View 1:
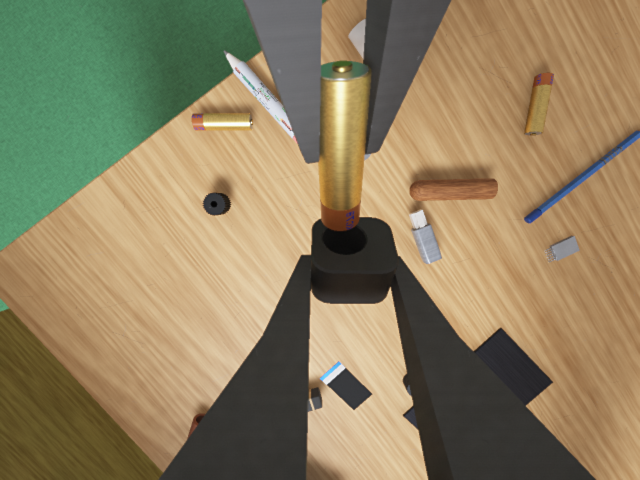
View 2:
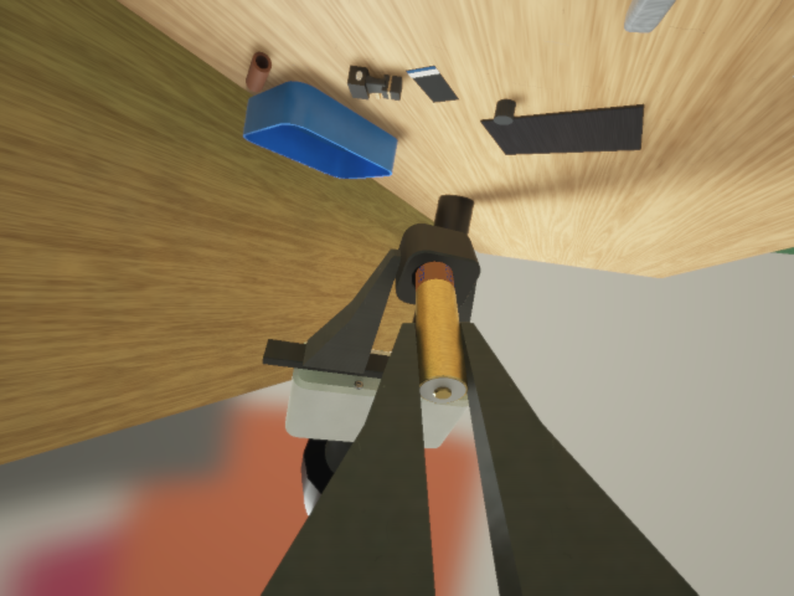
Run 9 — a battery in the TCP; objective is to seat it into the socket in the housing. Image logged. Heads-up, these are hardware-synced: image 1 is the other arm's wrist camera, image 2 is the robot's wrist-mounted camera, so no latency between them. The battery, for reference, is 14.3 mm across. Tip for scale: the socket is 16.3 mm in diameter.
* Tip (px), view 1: (340,217)
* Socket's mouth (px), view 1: (344,237)
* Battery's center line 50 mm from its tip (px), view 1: (342,69)
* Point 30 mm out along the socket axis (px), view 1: (353,167)
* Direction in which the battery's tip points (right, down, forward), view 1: [0.04, 0.67, 0.74]
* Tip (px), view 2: (434,275)
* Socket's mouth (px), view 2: (431,278)
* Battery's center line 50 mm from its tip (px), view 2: (442,391)
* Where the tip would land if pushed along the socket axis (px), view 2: (432,267)
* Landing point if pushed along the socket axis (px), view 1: (339,227)
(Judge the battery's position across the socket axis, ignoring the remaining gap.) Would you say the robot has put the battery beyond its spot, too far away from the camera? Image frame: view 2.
No
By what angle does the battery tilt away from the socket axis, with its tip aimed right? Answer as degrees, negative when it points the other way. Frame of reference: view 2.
4
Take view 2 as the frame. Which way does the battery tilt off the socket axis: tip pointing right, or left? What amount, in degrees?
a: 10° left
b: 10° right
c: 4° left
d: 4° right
d
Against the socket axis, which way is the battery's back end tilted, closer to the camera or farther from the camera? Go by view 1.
Closer
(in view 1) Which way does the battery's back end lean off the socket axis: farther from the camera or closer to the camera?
Closer
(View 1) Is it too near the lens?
No
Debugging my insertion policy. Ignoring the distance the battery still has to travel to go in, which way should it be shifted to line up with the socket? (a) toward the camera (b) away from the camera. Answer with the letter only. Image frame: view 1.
a
